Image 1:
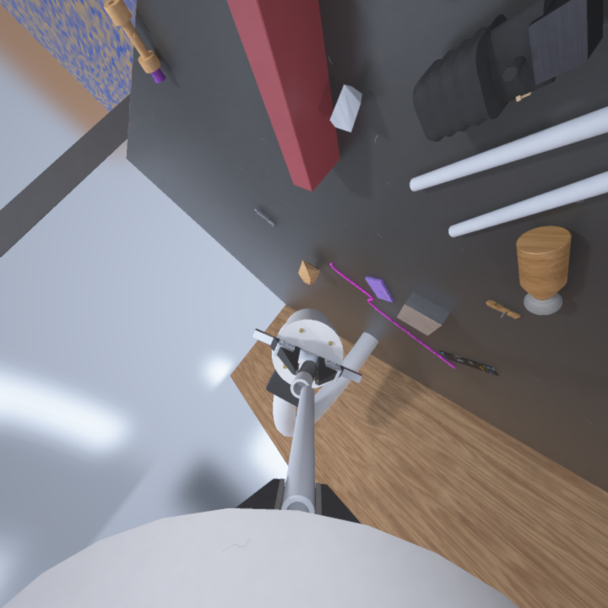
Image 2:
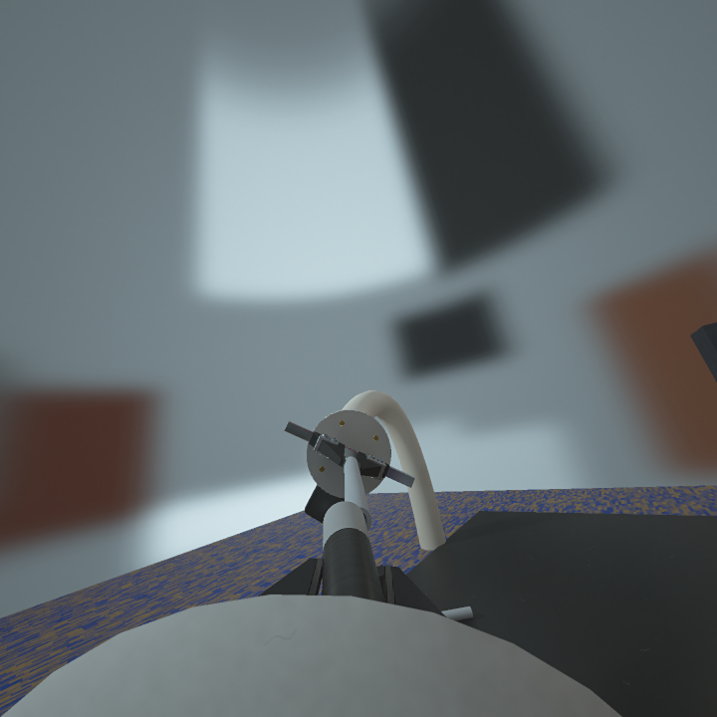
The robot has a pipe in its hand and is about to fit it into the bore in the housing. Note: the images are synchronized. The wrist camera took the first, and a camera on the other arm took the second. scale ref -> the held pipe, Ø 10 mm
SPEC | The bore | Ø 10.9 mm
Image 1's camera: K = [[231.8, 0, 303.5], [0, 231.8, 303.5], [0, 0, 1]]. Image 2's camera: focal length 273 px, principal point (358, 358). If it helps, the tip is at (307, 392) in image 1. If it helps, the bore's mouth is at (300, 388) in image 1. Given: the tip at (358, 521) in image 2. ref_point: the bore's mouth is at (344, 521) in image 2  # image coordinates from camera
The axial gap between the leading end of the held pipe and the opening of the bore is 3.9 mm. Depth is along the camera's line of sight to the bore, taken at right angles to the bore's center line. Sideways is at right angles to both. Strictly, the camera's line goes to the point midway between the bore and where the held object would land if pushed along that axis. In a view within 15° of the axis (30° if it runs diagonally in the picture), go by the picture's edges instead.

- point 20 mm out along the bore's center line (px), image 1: (294, 401)
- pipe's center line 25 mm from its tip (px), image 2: (355, 498)
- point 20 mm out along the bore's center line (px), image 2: (341, 495)
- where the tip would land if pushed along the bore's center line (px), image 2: (359, 527)
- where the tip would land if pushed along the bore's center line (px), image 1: (308, 390)
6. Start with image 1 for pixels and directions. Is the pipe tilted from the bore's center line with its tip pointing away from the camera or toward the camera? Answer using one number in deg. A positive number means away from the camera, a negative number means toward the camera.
8
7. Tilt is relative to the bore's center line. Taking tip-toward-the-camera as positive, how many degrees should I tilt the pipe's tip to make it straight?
8 degrees
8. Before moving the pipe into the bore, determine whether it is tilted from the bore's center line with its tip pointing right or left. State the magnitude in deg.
left, 5 deg
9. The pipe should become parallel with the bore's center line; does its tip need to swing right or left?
right
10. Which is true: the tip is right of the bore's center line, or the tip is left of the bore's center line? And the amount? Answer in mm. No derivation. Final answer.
right, 6.0 mm
